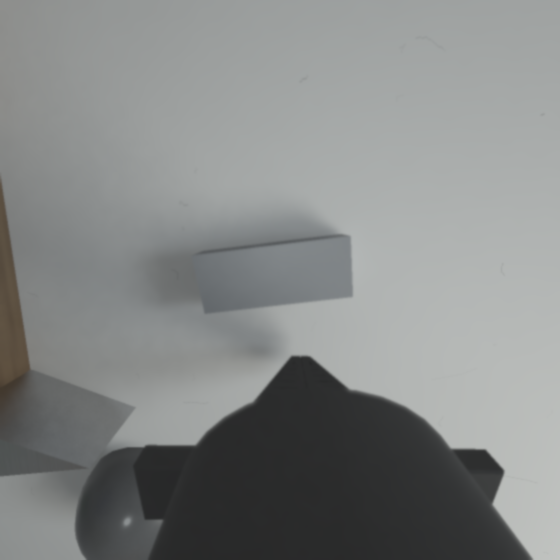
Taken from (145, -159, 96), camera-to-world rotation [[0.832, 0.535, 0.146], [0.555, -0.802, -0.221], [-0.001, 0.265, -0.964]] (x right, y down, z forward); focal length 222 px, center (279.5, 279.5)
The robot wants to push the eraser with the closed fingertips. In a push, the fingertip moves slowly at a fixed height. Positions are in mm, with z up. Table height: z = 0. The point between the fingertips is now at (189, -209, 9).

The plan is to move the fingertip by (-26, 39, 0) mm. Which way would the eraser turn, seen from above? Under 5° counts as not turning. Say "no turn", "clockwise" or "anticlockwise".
anticlockwise

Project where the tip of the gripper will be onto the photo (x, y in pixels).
(302, 267)

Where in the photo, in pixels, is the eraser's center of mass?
(274, 272)

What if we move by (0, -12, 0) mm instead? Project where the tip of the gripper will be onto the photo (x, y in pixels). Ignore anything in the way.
(285, 386)

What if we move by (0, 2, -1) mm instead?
(302, 364)
